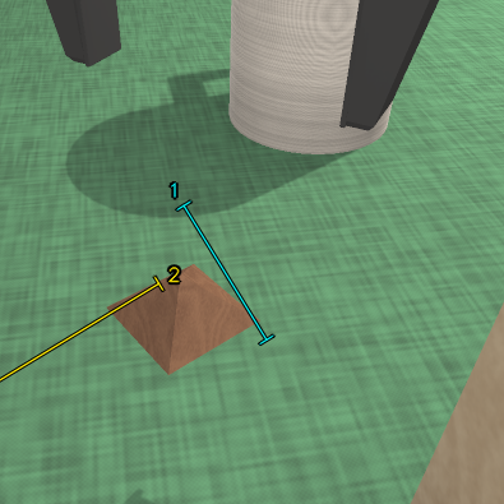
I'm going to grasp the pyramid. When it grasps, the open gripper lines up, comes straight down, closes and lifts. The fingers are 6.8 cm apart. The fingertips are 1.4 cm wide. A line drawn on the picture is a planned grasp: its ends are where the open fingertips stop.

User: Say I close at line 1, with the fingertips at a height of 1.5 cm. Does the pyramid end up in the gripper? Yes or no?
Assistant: No
